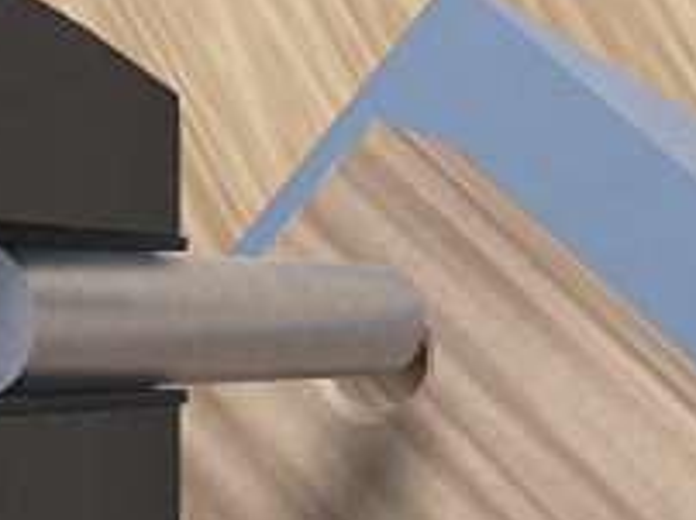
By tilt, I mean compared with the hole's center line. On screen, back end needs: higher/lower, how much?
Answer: Higher, 3°
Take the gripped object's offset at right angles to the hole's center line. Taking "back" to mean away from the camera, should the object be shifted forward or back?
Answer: back
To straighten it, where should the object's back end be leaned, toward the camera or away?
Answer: It should be leaned toward the camera.
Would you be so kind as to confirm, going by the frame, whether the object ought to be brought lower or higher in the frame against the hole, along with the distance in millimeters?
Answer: Lower, 3 mm
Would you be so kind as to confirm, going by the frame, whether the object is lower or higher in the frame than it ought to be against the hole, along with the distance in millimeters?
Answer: Higher, 3 mm
